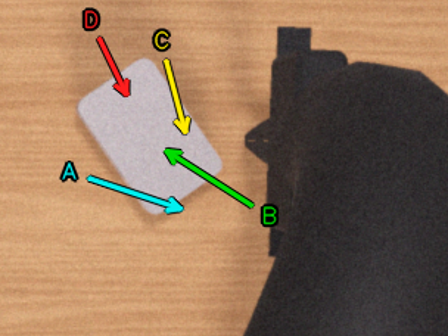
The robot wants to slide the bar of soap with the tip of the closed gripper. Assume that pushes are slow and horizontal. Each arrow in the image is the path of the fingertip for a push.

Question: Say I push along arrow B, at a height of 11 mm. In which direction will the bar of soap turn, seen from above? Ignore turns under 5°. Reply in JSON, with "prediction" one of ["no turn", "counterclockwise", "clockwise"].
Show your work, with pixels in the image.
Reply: The push goes from (251, 205) to (167, 151).
In the image, it goes mostly left.
The center of mass is at (147, 136).
The push's line passes through the center of mass.
Pushing left, through the center of mass, slides it with almost no turn.
Answer: {"prediction": "no turn"}
